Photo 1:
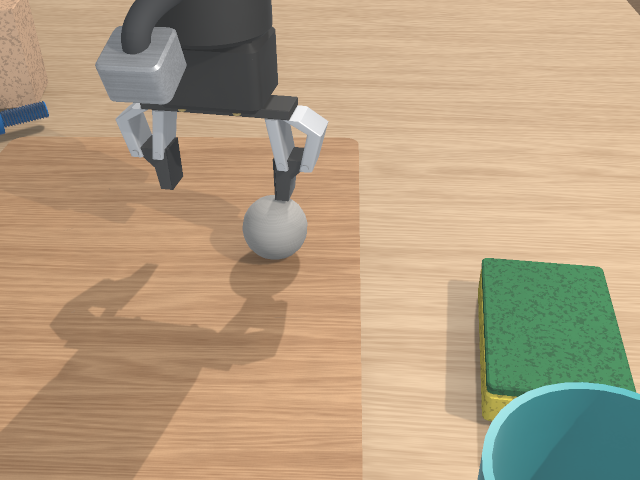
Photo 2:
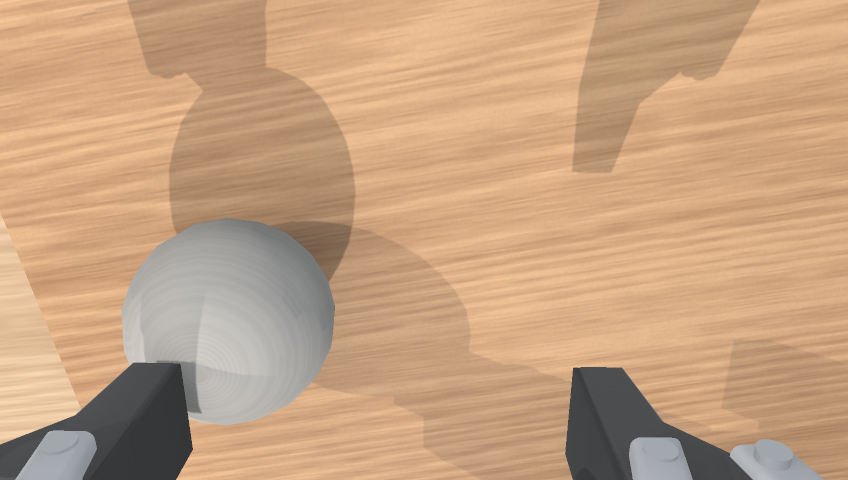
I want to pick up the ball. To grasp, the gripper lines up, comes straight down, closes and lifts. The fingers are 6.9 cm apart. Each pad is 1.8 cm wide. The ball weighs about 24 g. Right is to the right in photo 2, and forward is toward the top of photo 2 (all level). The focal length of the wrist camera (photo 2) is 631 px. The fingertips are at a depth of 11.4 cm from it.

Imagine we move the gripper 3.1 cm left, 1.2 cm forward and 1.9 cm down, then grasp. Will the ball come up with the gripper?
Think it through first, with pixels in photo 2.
Open fingertips: (61, 303) and (399, 306)
Their height above the table: 2.5 cm
Way in: clear.
The fingers overlap it by 1.7 cm from their tips.
Width at the pads: 4.1 cm
Once gripped, the pads press on it about 10° from head-on.
Weight: about 24 g
Center of mass: (233, 319), 0.5 cm horizontally from the middle of where it's gripped
The pads can hold that.
Answer: Yes.
